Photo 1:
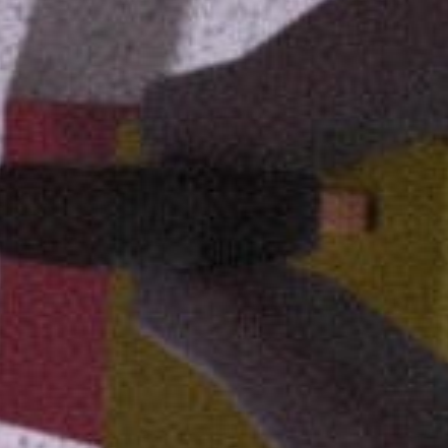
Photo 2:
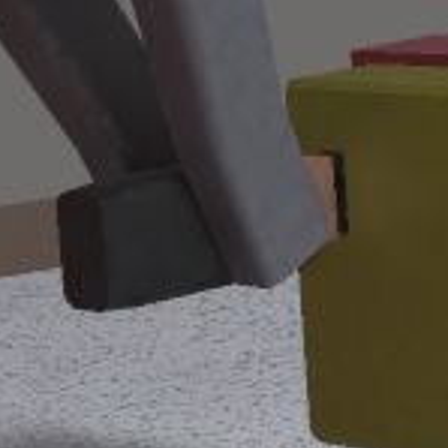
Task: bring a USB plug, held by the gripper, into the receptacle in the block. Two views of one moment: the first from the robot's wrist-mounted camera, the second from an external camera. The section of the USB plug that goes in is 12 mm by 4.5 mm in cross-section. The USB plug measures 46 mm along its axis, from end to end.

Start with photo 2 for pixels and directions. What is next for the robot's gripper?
It's lined up and straight, so guide it straight in.
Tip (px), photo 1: (324, 207)
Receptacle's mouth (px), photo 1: (333, 207)
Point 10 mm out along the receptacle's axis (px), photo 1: (283, 208)
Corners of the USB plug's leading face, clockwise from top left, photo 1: (284, 184), (367, 191), (365, 230), (282, 221)
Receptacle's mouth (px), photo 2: (333, 194)
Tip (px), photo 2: (325, 197)
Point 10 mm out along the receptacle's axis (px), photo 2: (283, 205)
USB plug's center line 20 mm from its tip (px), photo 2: (223, 220)
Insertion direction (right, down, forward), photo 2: [0.74, -0.16, 0.65]
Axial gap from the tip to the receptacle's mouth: 2 mm
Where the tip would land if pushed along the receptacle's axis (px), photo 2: (334, 195)
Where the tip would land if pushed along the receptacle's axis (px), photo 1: (332, 206)
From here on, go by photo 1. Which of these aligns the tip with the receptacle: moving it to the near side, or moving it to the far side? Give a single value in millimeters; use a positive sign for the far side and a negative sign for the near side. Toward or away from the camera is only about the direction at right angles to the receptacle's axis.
0
